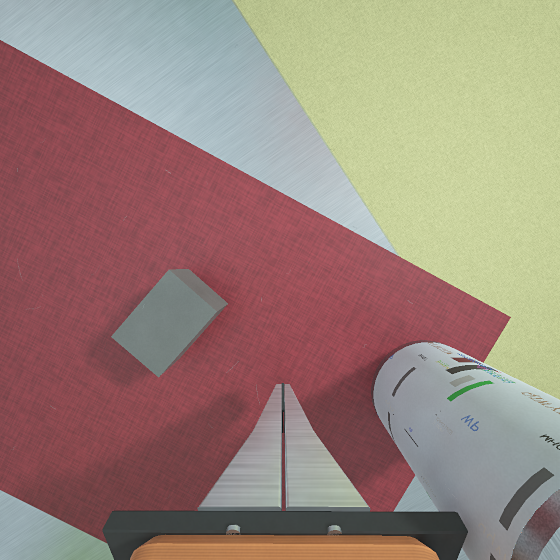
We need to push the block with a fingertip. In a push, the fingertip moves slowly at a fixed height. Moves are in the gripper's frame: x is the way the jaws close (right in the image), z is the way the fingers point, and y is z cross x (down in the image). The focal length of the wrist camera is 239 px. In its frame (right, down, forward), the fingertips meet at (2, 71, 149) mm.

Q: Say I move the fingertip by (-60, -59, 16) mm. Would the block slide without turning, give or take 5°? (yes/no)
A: no
